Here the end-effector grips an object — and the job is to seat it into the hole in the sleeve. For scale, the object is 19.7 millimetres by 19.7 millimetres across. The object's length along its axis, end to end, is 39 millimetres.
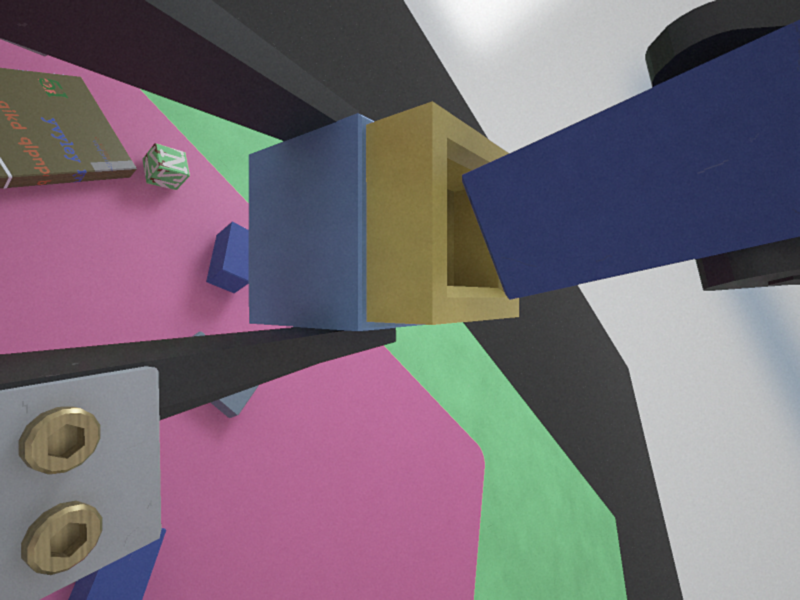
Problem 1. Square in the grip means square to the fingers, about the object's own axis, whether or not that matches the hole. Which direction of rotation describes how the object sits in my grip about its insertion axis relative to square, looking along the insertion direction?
Counterclockwise

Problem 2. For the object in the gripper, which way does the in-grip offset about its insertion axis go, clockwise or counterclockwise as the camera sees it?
counterclockwise

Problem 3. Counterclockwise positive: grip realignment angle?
-26°

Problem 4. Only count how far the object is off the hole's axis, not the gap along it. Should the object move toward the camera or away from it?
away

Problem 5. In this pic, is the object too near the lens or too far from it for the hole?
Too near

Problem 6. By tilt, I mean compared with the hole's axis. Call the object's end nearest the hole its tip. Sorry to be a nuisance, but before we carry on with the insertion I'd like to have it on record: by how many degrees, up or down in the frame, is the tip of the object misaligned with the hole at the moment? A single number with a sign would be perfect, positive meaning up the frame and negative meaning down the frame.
-12°

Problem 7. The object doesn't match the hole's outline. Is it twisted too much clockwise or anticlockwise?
anticlockwise

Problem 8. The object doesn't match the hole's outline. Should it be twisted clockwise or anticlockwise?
clockwise
